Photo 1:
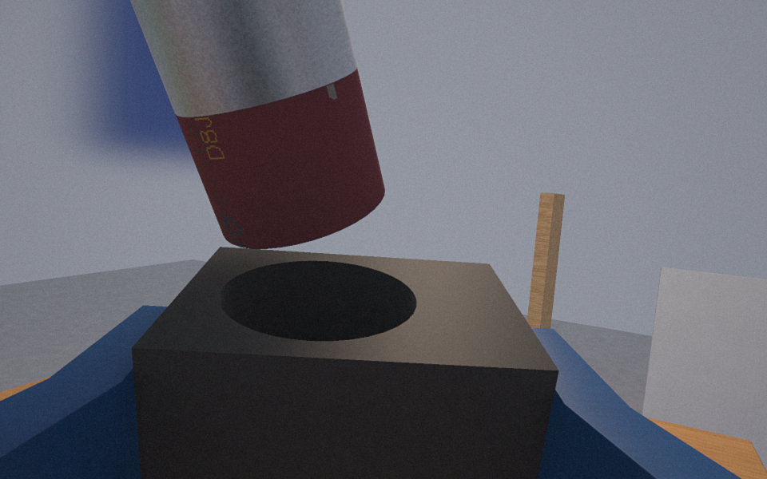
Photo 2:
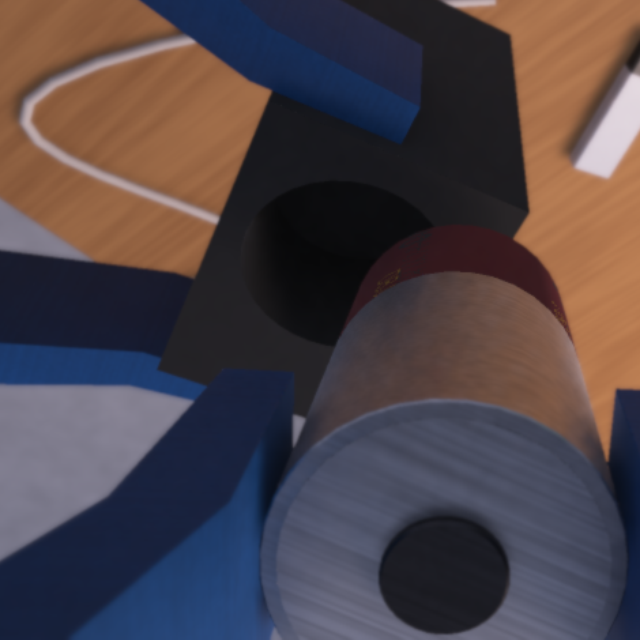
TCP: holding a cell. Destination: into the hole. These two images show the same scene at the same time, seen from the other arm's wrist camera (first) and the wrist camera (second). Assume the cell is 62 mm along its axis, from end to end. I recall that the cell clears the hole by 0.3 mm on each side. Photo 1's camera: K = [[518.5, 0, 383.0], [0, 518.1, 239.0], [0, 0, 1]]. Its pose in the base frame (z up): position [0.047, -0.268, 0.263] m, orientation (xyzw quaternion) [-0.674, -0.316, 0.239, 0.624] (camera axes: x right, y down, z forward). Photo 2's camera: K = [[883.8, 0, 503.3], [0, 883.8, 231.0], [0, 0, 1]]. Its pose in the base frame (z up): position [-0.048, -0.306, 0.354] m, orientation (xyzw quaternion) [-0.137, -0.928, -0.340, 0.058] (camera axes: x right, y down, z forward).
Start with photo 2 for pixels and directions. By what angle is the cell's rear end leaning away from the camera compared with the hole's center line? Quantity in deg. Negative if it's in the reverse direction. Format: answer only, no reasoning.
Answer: -18.8
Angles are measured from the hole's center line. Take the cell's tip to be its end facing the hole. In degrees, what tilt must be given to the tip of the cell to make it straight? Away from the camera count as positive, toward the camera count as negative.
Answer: -18.8°
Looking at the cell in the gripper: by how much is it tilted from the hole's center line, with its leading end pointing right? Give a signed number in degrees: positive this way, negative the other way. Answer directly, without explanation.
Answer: +2.9
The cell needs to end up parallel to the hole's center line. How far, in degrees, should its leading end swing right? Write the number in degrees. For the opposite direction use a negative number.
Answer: -2.9
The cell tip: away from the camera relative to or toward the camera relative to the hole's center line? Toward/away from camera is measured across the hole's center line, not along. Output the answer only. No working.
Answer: away
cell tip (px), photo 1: [304, 209]
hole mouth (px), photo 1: [320, 293]
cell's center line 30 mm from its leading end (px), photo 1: [257, 54]
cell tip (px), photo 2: [459, 326]
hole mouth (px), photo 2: [345, 269]
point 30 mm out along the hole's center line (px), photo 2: [319, 401]
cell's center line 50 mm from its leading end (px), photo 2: [448, 503]
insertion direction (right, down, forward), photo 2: [-0.03, -0.55, 0.83]
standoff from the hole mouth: 10.3 mm
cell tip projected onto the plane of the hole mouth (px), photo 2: [459, 286]
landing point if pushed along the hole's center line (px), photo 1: [303, 257]
